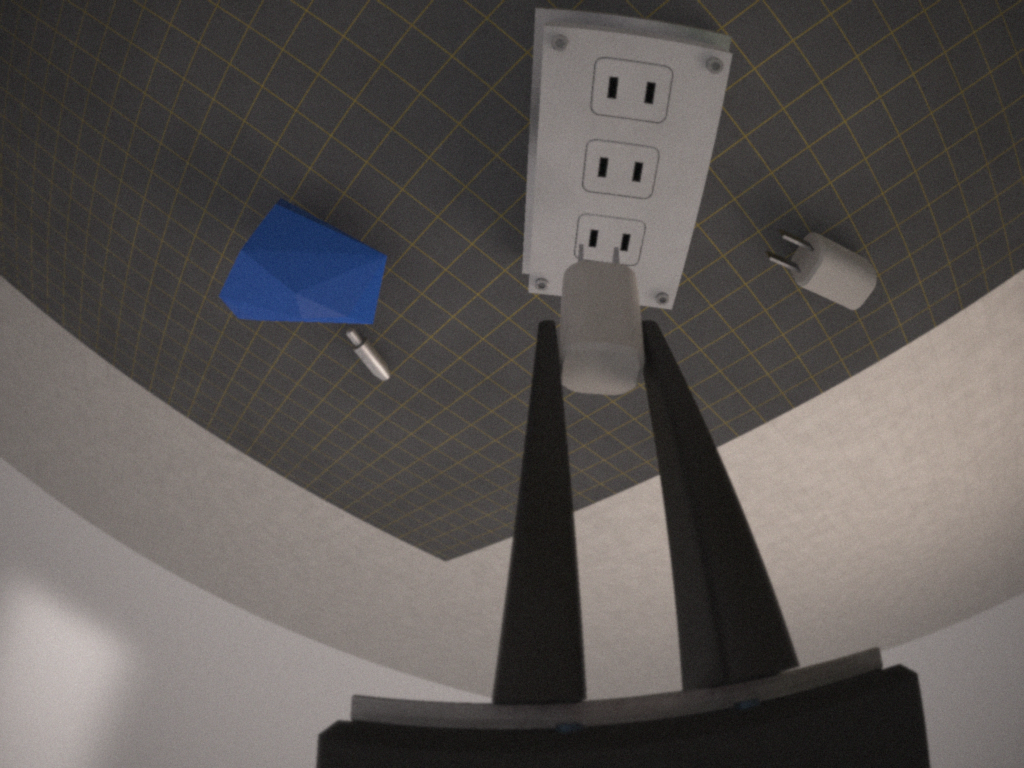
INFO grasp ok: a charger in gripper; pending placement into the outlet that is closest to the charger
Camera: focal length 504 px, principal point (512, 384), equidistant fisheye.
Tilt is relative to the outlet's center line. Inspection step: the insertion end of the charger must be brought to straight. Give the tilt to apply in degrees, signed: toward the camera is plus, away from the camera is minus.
-8°
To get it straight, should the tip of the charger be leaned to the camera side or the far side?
Lean it 8° to the far side.
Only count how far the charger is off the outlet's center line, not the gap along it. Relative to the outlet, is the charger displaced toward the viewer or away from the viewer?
Toward the viewer
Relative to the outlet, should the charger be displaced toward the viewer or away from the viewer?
Away from the viewer
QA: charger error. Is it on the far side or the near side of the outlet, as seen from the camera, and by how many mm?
Near side, 4.0 mm
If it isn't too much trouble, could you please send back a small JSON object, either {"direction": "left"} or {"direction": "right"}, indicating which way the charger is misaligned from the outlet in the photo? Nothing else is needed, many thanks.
{"direction": "left"}
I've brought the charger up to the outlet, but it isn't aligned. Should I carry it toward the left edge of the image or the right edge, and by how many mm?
The right edge, 4.5 mm
